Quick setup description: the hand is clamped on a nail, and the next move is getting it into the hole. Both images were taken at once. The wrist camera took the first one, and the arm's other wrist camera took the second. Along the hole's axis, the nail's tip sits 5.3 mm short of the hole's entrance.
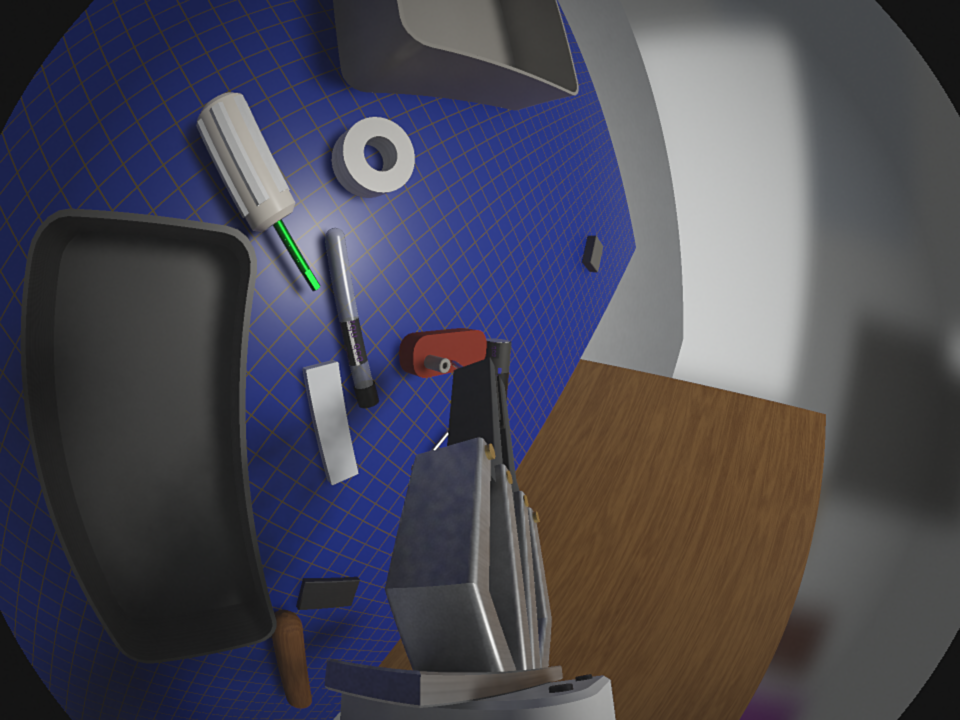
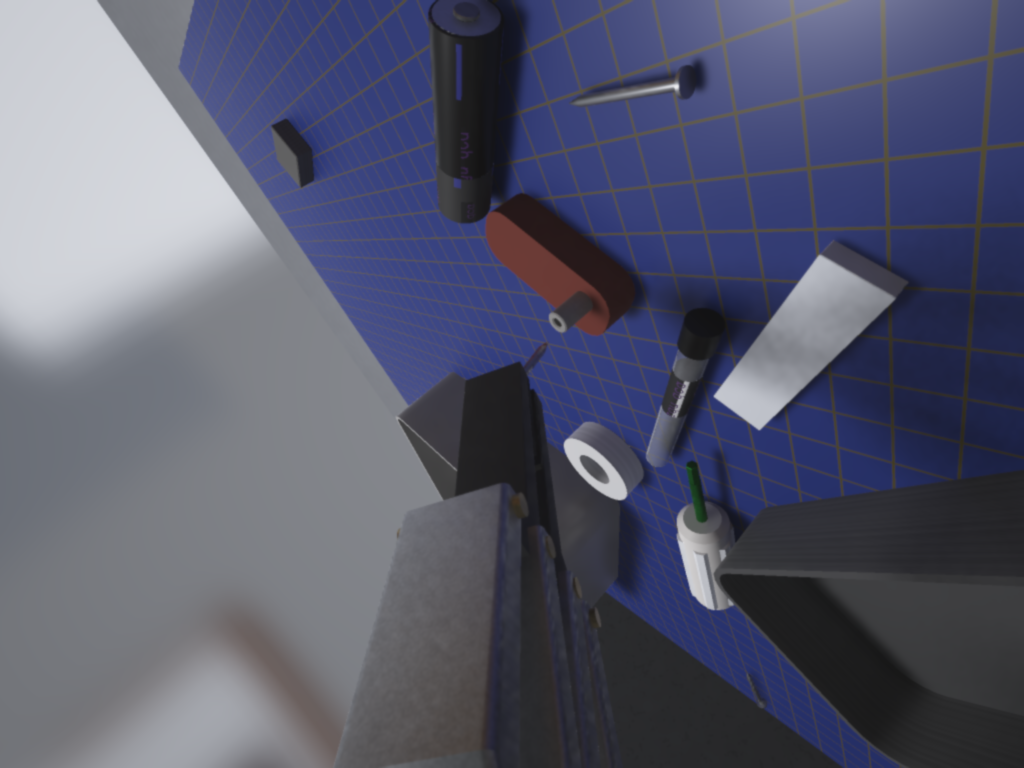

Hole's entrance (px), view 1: (445, 365)
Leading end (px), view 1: (450, 360)
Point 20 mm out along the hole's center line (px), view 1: (471, 373)
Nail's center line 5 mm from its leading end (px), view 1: (454, 363)
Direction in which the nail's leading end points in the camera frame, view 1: [-0.56, -0.38, 0.74]
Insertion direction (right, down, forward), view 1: [-0.75, -0.19, 0.64]
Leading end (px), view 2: (547, 341)
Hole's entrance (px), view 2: (557, 323)
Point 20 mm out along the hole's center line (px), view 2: (515, 358)
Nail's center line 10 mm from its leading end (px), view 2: (533, 360)
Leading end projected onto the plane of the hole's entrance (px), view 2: (558, 332)
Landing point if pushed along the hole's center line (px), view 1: (443, 358)
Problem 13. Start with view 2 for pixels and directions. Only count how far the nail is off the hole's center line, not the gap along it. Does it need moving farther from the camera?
No.
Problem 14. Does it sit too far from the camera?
Yes.
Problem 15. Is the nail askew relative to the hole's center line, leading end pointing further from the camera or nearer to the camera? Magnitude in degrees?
Further, 13°
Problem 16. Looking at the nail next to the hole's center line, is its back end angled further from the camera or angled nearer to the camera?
Nearer
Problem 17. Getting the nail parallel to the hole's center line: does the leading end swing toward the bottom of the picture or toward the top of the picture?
Down
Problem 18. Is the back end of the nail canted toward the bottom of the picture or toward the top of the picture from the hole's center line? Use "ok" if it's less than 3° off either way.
Down
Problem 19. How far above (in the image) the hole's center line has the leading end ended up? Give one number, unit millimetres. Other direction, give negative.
-2.8
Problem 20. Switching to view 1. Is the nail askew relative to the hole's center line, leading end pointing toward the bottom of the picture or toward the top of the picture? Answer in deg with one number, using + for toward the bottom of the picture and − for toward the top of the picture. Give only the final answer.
-13
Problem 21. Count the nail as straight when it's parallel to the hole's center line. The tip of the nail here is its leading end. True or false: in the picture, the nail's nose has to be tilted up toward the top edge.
False
